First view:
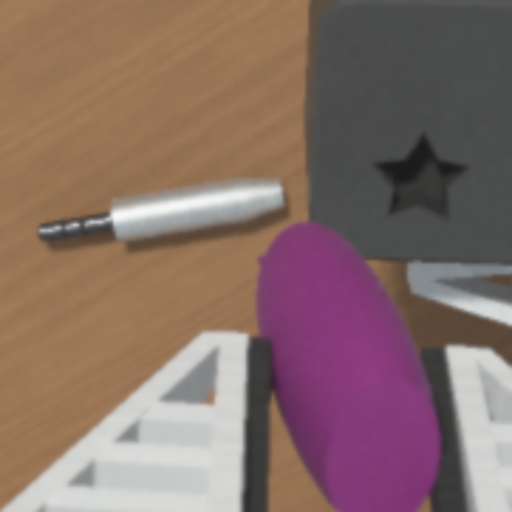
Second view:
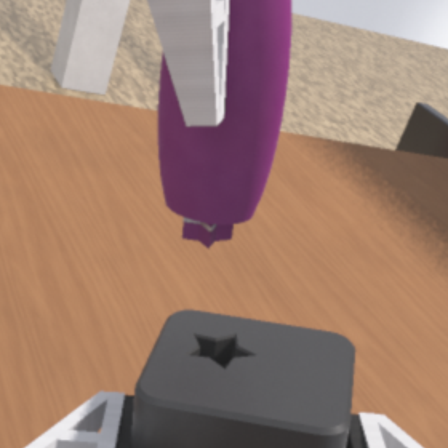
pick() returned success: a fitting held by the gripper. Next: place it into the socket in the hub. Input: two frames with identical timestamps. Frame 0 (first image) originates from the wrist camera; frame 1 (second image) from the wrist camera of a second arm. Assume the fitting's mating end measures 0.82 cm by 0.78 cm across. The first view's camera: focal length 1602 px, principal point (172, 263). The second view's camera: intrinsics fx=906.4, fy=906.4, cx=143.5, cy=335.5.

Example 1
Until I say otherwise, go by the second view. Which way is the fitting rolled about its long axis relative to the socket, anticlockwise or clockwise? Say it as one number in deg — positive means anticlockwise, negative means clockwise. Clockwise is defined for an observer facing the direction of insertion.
-1.7

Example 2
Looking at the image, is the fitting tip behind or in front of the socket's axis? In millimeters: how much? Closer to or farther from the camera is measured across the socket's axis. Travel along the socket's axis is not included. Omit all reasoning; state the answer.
Behind, 14.7 mm

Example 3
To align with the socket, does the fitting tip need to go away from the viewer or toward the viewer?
Toward

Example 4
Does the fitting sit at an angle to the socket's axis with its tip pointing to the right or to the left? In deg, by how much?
Left, 0.9°

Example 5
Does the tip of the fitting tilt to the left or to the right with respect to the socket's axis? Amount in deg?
Left, 0.9°

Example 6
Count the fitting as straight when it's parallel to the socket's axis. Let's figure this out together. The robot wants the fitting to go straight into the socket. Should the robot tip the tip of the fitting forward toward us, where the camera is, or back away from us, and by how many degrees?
Forward toward us, 9.6 degrees.

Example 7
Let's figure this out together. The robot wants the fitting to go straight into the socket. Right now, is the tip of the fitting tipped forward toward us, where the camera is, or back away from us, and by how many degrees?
Back away from us, 9.6 degrees.
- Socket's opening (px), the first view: (420, 181)
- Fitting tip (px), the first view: (293, 267)
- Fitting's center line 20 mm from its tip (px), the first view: (329, 344)
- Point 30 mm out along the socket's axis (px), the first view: (445, 290)
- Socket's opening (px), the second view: (219, 348)
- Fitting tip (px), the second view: (205, 235)
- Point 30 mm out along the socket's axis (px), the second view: (239, 162)
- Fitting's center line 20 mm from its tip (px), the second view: (218, 121)
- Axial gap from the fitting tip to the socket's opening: 12.5 mm
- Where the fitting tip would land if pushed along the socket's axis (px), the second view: (199, 303)
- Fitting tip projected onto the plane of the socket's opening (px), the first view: (292, 224)

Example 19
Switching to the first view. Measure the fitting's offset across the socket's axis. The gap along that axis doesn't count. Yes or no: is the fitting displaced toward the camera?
No

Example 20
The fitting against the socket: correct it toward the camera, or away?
toward the camera

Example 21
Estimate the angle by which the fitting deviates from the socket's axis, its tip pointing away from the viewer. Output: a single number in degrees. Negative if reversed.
+0.5

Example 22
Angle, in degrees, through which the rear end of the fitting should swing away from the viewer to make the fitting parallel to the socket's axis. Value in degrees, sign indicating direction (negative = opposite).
+0.5
